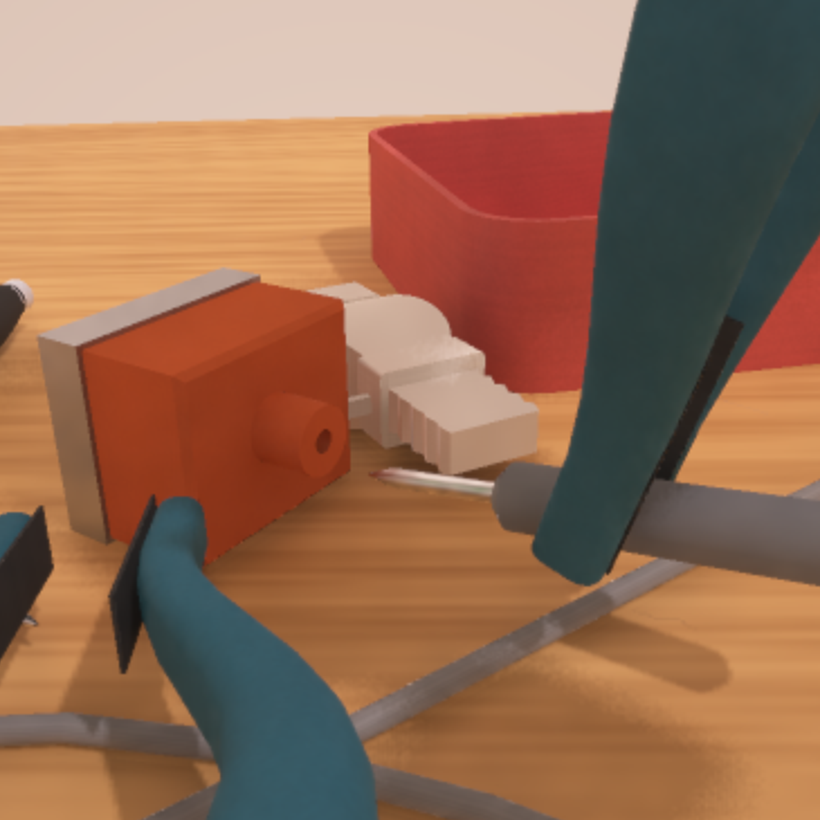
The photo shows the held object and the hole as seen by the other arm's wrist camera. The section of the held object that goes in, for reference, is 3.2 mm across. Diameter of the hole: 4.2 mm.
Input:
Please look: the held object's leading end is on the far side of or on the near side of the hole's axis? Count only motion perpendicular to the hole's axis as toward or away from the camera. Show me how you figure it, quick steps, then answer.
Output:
Leading end at (369, 474), hole at (323, 441)
Gap along the axis ≈ 9.0 mm
Pushed straight in, it lands at (325, 460)
Its miss has a component of 6.9 px to the far side
Scale that way ≈ 3.43 px/mm
Offset = 6.9 / 3.43 = 2.0 mm
Answer: far side
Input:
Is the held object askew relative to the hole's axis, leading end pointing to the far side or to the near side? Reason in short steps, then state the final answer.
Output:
If it were straight, the held object would be seen about 58° from end-on
It's seen about 54° from end-on
Its back end leans 58 - 54 = 4° to the near side, so its leading end points to the far side
Answer: far side
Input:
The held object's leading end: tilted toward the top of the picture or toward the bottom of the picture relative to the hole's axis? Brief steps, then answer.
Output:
Leading end at (369, 474)
50 mm back along its center line: (671, 520)
If it were straight, that would be at (670, 568)
The difference has a component of 45.4 px toward the top of the picture
At about 7.49 px/mm, that's 45.4 / 7.49 = 6.1 mm
Its back end leans asin(6.1 / 50) = 7° that way, so its leading end points toward the bottom of the picture
Answer: down
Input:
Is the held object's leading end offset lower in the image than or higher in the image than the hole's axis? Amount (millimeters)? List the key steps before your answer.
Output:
Leading end at (369, 474), hole at (323, 441)
Gap along the axis ≈ 9.0 mm
Pushed straight in, it lands at (325, 460)
Its miss has a component of 17.7 px toward the bottom of the picture
Scale that way ≈ 6.06 px/mm
Offset = 17.7 / 6.06 = 2.9 mm
Answer: lower, 2.9 mm
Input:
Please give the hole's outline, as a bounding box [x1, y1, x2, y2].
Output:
[315, 429, 331, 453]
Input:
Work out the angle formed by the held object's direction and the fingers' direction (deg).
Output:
65°
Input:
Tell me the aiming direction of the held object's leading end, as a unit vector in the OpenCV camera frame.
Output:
[-0.80, -0.10, 0.60]
